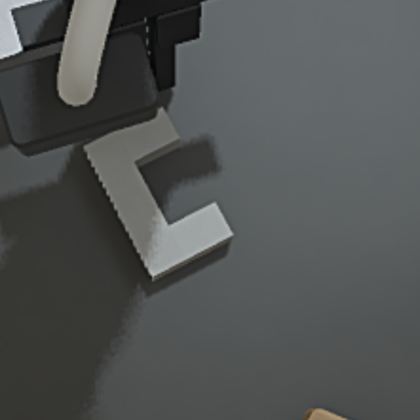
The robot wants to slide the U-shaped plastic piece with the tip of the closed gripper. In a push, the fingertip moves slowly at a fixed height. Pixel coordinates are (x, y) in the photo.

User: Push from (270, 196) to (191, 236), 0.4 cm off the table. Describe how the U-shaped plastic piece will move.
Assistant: It slides, and turns clockwise by about 30° (seen from above).
